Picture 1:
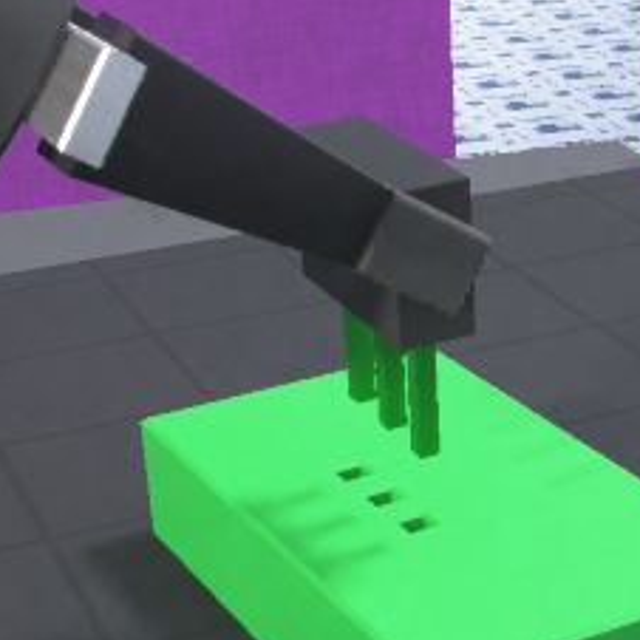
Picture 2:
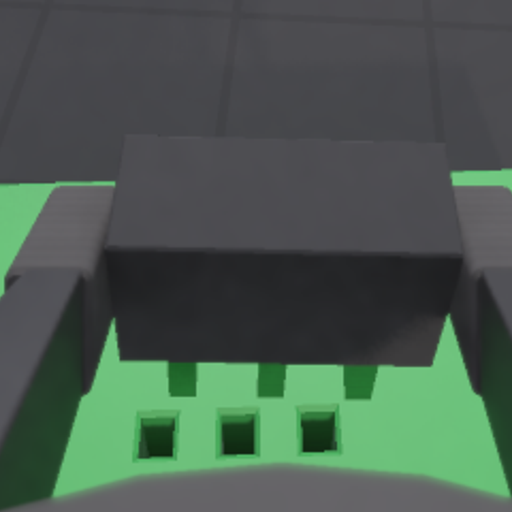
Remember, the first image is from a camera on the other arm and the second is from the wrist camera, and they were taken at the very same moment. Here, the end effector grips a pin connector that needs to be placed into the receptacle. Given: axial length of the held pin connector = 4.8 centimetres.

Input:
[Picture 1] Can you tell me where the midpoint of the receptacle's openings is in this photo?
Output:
(384, 495)

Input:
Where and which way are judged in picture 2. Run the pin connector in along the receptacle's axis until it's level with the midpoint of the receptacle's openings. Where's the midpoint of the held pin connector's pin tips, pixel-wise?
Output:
(271, 431)

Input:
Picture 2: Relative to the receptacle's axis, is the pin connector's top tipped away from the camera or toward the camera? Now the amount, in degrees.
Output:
Toward, 1.4°

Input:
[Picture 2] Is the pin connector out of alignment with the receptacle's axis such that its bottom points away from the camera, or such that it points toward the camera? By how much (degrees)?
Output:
Away, 1.4°

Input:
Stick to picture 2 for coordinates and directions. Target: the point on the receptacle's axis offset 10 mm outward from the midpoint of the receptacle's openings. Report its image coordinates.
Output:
(235, 402)

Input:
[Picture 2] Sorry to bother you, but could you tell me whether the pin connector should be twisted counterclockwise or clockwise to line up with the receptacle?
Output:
Counterclockwise

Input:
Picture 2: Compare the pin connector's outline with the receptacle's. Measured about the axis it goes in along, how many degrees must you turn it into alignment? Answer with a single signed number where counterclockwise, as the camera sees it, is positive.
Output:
+1.8 degrees

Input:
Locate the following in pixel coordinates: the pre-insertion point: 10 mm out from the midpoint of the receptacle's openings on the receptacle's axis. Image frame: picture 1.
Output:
(381, 443)

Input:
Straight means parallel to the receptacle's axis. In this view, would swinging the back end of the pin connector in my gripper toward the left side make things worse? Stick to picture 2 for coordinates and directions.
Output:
No

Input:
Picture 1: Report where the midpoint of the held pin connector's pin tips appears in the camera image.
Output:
(393, 424)

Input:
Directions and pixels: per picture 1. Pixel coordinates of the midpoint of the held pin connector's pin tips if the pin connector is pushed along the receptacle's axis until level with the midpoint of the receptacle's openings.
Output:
(398, 506)

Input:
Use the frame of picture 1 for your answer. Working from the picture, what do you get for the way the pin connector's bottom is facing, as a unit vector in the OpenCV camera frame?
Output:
[0.03, 0.88, 0.48]

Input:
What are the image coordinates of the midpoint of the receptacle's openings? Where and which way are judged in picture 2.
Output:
(237, 432)

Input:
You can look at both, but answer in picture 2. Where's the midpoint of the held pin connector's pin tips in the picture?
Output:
(270, 383)

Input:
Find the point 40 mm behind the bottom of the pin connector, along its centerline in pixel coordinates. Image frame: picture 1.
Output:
(379, 197)

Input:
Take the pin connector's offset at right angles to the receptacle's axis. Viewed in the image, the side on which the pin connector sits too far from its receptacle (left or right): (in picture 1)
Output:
Right

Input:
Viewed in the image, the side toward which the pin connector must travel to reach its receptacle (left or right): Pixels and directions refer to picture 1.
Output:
Left
